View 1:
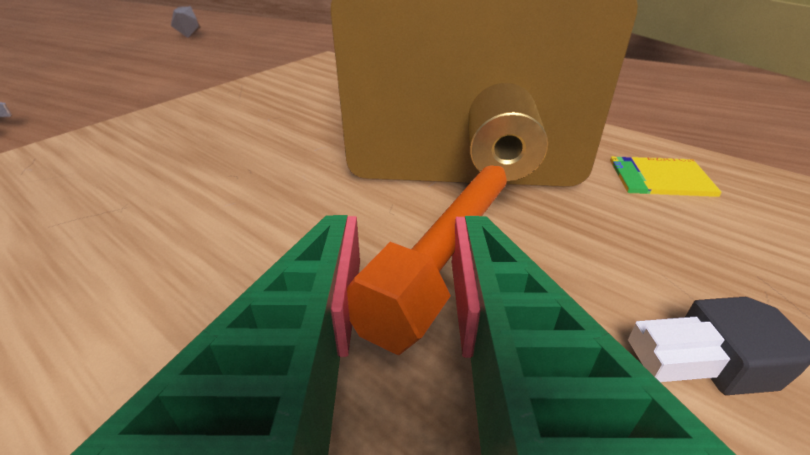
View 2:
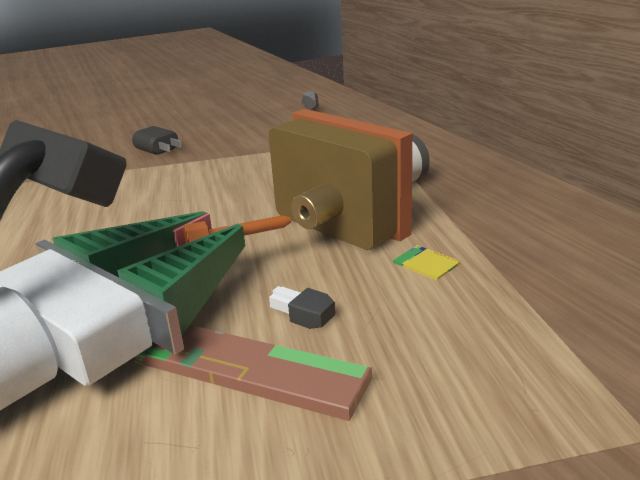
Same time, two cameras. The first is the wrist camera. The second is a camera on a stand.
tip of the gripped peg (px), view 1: (498, 171)
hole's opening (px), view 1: (508, 149)
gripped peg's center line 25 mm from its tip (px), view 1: (462, 215)
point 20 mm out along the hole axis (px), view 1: (515, 186)
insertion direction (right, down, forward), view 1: [0.09, -0.61, 0.79]
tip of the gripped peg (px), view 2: (290, 220)
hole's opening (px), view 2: (303, 212)
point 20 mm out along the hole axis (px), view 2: (279, 224)
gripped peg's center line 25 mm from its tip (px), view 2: (250, 227)
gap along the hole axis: 8.6 mm
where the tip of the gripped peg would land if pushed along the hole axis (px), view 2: (300, 215)
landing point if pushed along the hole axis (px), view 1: (496, 156)
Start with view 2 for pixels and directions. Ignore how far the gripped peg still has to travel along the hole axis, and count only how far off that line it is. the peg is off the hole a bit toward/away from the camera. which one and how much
away, 4.0 mm
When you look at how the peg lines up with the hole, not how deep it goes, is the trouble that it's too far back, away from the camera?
Yes
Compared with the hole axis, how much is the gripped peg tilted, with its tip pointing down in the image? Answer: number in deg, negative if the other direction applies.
14
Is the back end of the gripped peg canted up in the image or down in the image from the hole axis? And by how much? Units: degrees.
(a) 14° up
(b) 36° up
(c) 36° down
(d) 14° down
a
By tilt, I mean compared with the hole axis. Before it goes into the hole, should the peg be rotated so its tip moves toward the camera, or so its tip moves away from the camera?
It should be rotated so its tip moves away from the camera.
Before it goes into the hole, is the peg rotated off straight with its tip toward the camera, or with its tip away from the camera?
It's rotated with its tip toward the camera.
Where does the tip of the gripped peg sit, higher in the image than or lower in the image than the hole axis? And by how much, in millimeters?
0.4 mm lower
